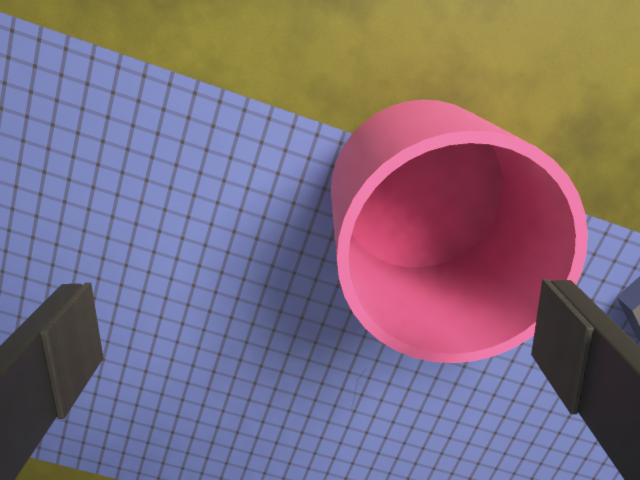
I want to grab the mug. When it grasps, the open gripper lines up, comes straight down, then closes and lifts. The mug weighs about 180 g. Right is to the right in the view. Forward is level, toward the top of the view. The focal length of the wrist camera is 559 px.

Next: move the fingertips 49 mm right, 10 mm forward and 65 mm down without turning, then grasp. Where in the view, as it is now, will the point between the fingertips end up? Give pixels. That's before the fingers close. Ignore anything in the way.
[457, 205]

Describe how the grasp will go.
It's held firmly, and lifts cleanly.
